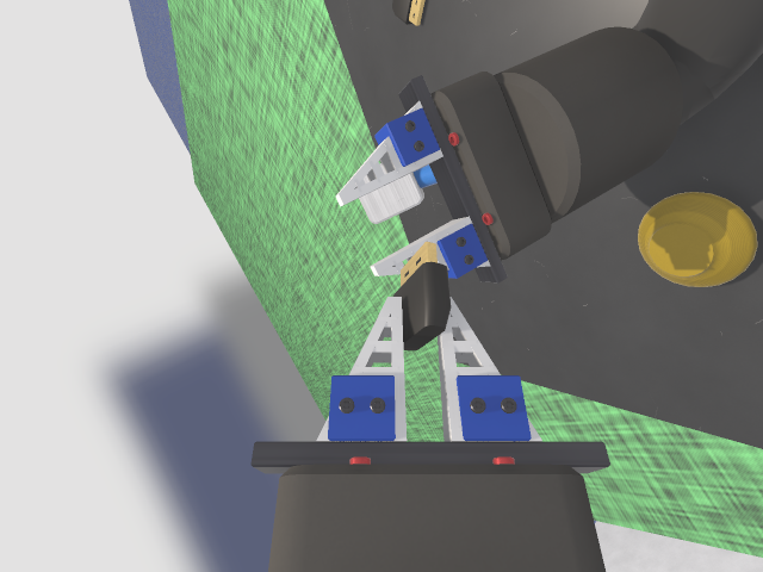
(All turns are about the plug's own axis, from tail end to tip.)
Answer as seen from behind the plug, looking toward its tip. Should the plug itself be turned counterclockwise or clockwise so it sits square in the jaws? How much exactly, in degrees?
23.1° counterclockwise
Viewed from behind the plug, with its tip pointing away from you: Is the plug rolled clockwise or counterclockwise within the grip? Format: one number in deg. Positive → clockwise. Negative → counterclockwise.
23.1
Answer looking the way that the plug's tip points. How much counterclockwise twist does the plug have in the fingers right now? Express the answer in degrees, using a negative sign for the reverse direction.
-23.1
